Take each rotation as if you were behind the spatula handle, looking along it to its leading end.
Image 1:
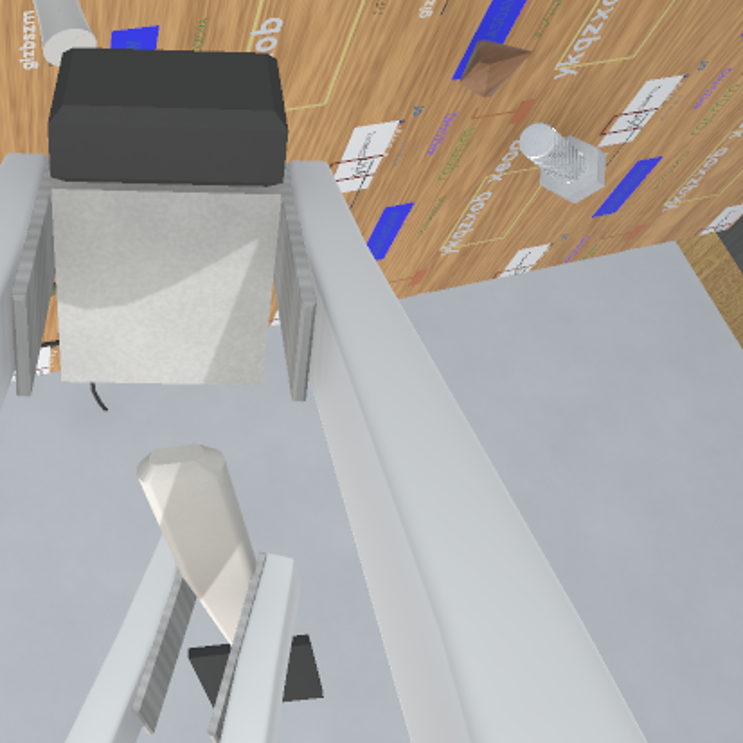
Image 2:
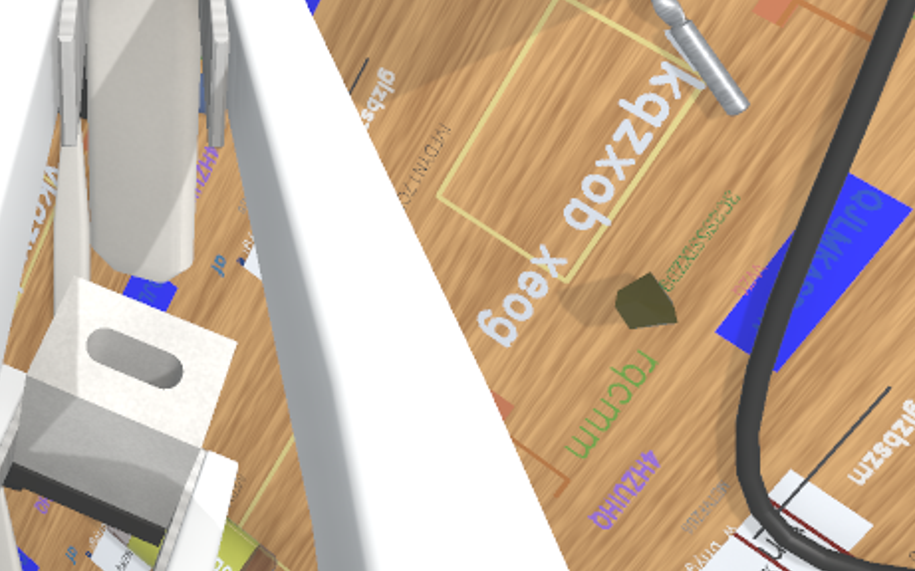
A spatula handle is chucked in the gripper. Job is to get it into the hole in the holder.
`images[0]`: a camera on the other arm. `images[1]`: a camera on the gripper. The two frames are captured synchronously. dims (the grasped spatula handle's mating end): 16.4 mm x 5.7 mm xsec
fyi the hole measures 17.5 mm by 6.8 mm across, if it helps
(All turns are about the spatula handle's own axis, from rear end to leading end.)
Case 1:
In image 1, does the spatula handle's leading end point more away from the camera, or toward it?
Toward

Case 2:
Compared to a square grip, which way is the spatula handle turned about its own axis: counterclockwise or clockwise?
Clockwise
